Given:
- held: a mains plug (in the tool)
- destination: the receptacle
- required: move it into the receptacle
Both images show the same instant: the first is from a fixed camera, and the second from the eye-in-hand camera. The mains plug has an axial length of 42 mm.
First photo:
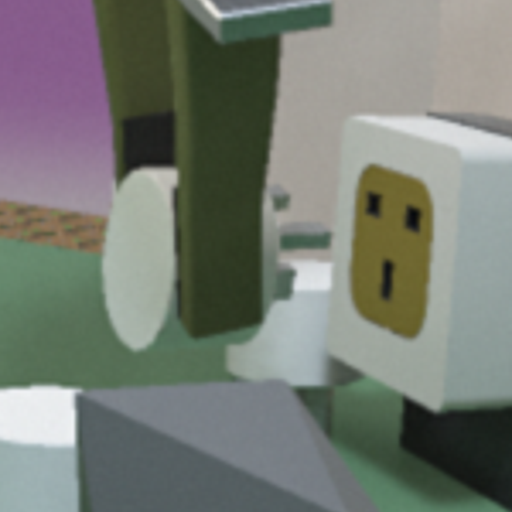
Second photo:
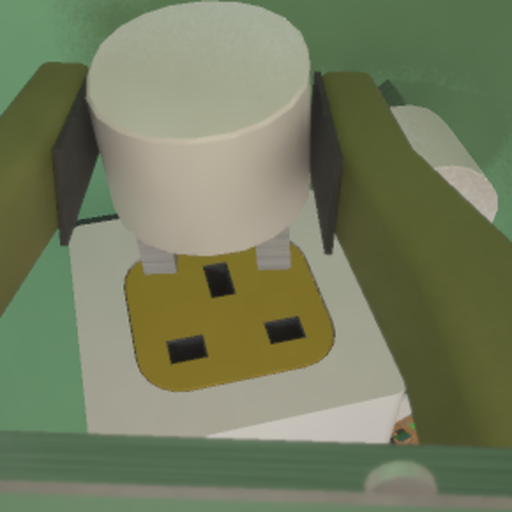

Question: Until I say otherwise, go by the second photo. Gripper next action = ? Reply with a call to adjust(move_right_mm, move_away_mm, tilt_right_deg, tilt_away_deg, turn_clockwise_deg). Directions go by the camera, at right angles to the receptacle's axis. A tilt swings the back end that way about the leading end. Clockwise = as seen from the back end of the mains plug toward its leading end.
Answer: adjust(1.8, 0.5, 5, 1, -14)
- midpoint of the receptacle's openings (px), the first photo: (389, 249)
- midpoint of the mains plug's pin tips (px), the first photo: (297, 252)
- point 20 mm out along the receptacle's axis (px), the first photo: (315, 251)
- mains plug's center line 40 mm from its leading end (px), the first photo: (144, 259)
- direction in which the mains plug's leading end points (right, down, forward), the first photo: [0.81, 0.07, 0.58]
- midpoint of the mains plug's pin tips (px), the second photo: (218, 229)
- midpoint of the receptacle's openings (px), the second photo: (226, 304)
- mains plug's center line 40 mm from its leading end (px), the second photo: (198, 69)
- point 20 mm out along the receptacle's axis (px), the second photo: (227, 245)
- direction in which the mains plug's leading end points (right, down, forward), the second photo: [0.08, 0.76, 0.65]
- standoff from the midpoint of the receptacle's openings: 26 mm
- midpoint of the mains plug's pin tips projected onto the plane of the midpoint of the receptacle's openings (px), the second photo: (218, 306)
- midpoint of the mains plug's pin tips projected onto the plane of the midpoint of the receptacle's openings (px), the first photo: (392, 251)

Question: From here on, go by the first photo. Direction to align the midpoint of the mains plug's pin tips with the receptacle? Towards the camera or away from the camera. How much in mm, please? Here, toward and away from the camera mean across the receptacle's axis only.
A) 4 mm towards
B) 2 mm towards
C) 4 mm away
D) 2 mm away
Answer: D

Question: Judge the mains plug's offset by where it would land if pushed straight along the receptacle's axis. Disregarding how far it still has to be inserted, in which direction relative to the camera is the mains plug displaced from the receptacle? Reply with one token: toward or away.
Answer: toward
